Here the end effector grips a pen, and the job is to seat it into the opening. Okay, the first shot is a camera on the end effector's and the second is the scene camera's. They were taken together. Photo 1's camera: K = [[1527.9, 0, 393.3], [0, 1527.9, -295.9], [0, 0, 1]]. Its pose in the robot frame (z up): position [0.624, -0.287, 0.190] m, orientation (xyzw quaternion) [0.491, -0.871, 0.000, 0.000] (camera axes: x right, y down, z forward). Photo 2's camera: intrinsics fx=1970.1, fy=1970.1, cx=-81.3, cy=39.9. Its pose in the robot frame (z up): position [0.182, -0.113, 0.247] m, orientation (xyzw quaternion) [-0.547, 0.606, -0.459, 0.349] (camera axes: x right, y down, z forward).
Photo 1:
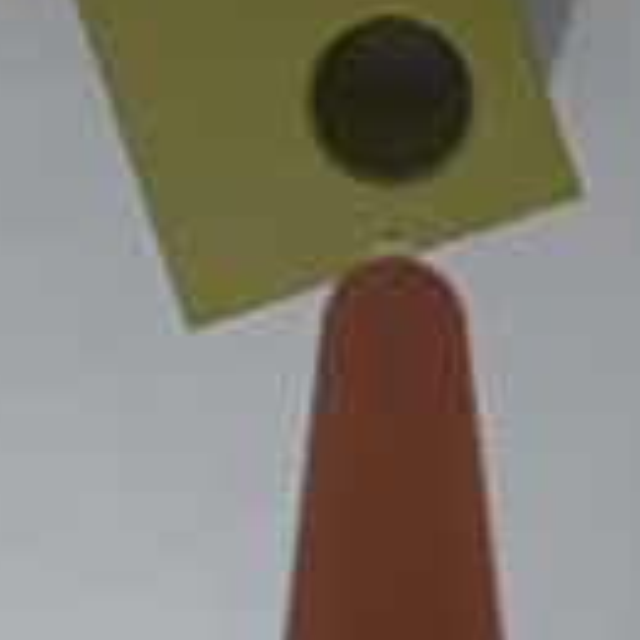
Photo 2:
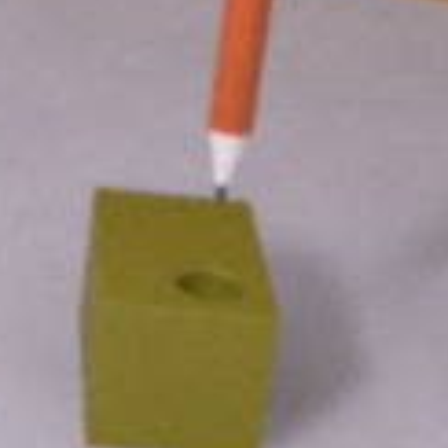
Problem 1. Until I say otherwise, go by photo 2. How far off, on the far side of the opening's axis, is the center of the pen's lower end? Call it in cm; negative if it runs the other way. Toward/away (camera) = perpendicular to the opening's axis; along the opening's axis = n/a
-0.54
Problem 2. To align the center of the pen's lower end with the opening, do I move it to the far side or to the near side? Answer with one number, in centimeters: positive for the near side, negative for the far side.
-0.54
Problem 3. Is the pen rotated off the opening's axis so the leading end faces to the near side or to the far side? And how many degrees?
0.0 degrees
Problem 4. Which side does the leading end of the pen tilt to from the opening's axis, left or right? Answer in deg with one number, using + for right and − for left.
0.0
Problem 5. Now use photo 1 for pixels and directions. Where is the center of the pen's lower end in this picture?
[393, 238]
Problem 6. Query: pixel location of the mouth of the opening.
[391, 98]
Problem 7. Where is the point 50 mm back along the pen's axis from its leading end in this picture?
[393, 580]
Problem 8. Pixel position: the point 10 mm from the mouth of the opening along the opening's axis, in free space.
[391, 126]
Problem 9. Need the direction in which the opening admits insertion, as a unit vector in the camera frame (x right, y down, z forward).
[0.00, 0.00, 1.00]
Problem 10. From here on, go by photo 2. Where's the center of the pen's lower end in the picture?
[219, 201]
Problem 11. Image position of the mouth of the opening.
[211, 283]
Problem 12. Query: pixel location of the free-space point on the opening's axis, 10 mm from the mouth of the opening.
[216, 246]
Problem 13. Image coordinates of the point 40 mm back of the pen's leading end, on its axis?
[242, 41]
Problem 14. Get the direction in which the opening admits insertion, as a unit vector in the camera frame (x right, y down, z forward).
[-0.08, 0.94, 0.33]
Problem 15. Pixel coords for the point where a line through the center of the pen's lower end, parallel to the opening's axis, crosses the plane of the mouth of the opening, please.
[206, 293]
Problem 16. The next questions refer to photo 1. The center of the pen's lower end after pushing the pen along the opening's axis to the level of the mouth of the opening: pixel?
[393, 154]
